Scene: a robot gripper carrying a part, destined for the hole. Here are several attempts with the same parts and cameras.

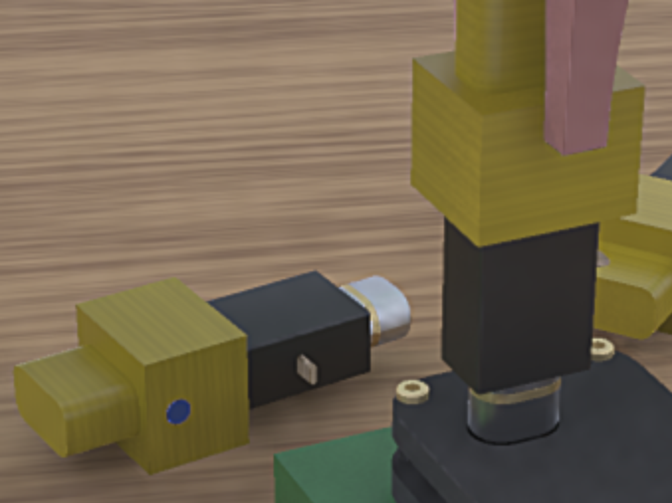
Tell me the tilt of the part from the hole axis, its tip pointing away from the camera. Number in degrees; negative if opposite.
0.0

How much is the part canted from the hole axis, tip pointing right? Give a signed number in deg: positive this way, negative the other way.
0.0

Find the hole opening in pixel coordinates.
(513, 425)

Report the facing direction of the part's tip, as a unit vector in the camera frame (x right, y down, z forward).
[-0.01, 0.85, 0.53]

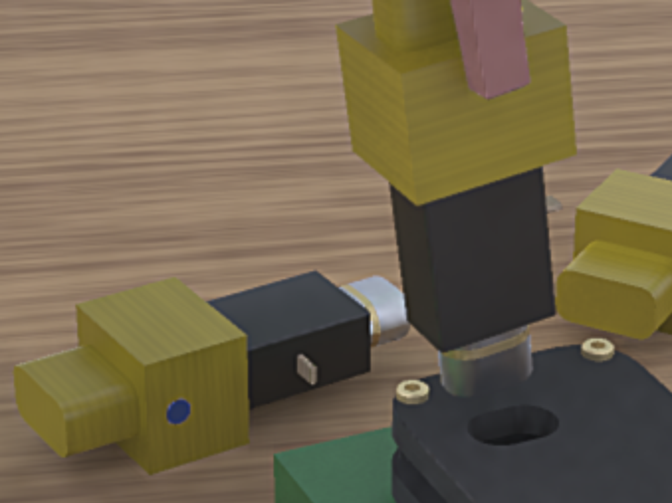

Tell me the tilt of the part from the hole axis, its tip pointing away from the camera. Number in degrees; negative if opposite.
1.0

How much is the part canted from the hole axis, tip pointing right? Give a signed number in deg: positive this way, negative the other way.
7.0

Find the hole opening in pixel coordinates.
(513, 425)

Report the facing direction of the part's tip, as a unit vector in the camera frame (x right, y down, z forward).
[0.11, 0.84, 0.54]

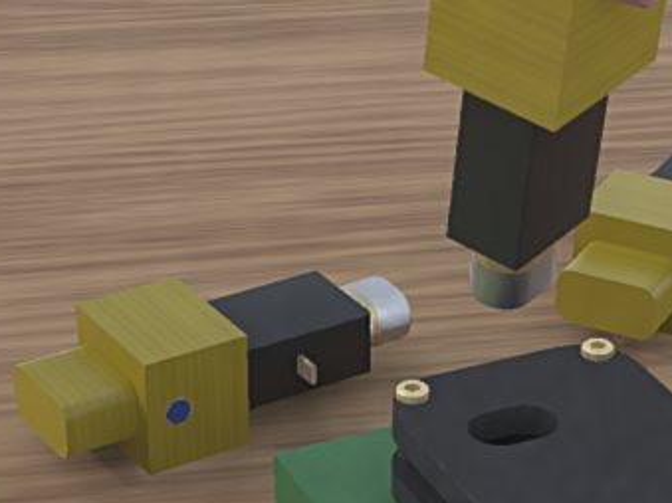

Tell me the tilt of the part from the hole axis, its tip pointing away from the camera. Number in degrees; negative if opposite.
8.4

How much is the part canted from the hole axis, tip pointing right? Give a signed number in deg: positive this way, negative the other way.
-4.6

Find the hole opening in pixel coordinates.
(513, 425)

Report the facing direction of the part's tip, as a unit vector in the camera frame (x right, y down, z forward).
[-0.09, 0.75, 0.65]

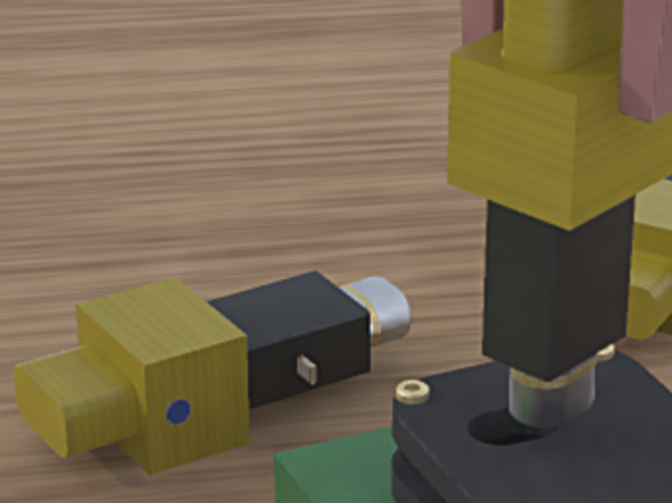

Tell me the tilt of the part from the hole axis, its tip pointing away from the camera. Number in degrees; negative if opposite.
0.0

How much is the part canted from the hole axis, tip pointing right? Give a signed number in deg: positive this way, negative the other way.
0.0

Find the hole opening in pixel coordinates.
(513, 425)

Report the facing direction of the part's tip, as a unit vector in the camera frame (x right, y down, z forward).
[-0.01, 0.85, 0.53]

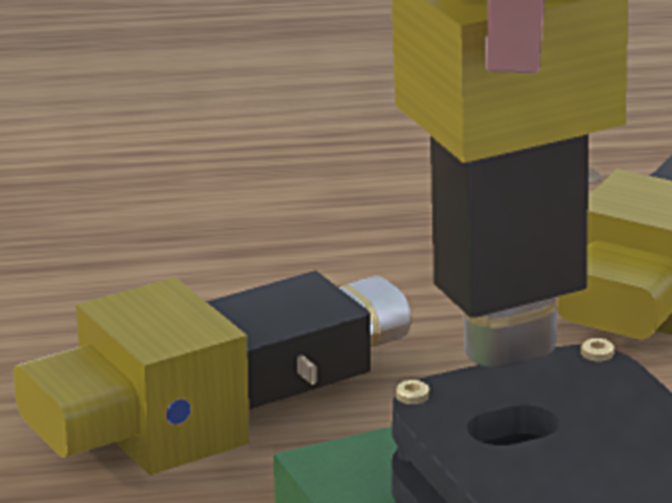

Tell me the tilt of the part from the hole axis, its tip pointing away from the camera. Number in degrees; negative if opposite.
0.2

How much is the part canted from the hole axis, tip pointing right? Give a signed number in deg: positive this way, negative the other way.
2.3

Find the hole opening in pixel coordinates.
(513, 425)

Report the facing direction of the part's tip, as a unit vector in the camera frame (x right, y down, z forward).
[0.03, 0.84, 0.53]

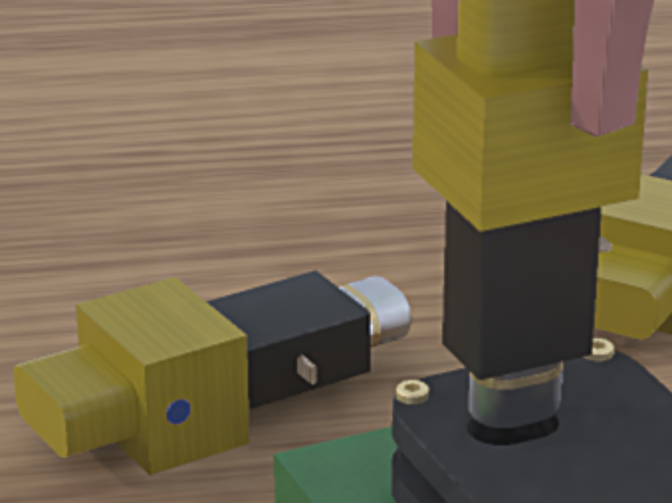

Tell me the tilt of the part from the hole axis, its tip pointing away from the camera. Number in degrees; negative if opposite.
0.1

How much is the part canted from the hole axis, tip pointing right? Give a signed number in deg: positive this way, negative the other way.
-0.2

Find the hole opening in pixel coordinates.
(513, 425)

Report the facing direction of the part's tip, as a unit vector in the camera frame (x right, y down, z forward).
[-0.02, 0.84, 0.54]

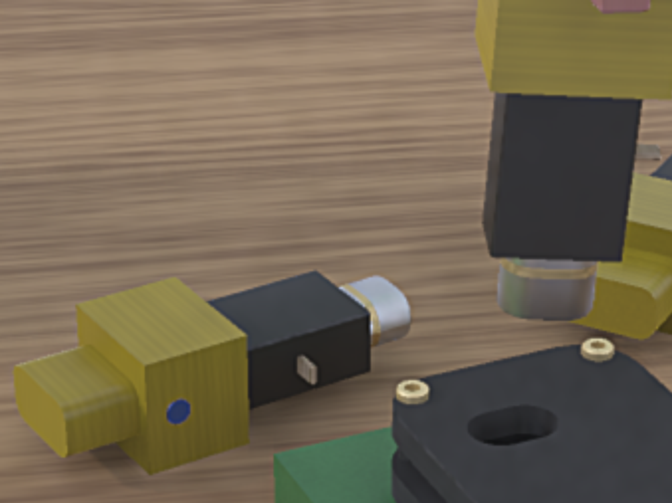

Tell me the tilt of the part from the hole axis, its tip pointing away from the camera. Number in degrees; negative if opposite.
-2.1

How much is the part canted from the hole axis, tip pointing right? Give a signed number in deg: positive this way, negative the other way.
-3.4

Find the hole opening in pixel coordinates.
(513, 425)

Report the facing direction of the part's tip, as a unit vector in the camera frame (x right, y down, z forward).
[-0.08, 0.86, 0.50]

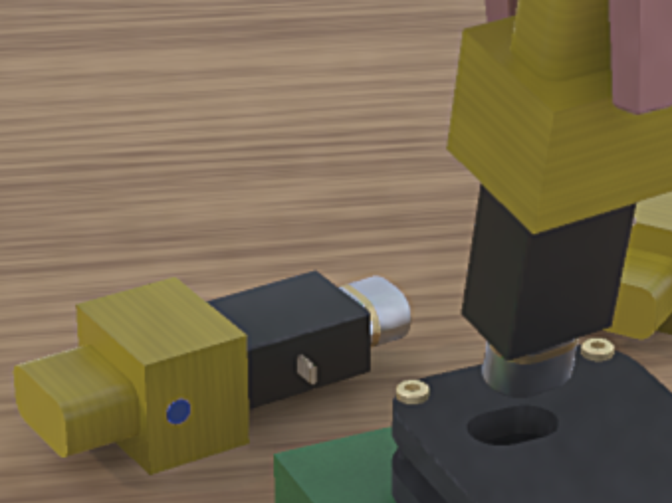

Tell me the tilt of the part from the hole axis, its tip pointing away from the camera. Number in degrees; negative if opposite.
9.5

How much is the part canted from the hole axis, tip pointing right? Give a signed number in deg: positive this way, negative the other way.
-5.8

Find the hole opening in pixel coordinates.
(513, 425)

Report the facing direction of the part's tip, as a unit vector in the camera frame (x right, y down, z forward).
[-0.11, 0.74, 0.67]
